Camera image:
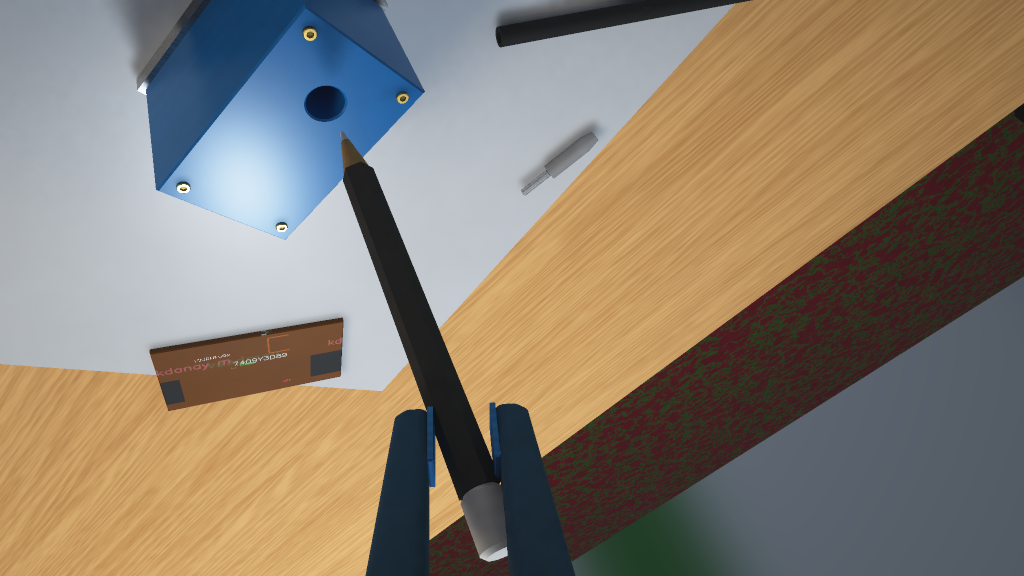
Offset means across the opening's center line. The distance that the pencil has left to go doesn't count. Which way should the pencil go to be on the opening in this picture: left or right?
left
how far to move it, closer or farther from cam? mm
closer, 1.8 mm
